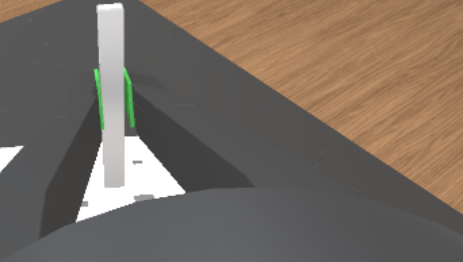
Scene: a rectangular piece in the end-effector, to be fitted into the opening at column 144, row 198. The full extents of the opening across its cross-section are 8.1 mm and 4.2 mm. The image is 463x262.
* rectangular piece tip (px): (114, 184)
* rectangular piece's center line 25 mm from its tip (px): (113, 138)
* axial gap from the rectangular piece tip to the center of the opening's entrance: 10.3 mm
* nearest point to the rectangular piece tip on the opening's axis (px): (144, 182)
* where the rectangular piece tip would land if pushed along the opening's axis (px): (115, 201)
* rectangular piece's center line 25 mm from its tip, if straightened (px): (111, 139)
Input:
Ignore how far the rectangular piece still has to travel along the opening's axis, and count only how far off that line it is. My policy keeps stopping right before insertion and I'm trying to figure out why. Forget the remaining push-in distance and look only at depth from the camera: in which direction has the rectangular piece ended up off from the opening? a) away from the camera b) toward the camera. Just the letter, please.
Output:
b
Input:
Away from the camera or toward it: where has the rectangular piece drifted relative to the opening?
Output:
Toward it
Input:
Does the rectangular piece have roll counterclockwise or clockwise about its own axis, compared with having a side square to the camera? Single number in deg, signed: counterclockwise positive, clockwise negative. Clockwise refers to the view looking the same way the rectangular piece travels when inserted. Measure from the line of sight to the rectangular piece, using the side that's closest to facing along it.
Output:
5
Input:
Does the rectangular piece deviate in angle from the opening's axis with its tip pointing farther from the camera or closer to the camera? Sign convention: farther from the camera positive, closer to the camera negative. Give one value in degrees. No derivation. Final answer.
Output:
-2
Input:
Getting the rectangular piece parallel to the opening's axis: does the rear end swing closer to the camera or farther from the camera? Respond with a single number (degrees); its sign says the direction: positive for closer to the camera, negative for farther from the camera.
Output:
2
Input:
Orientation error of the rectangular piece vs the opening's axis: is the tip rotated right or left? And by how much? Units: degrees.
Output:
1° left
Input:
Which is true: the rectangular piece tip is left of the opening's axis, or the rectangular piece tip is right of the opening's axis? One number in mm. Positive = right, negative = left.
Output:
-11.7
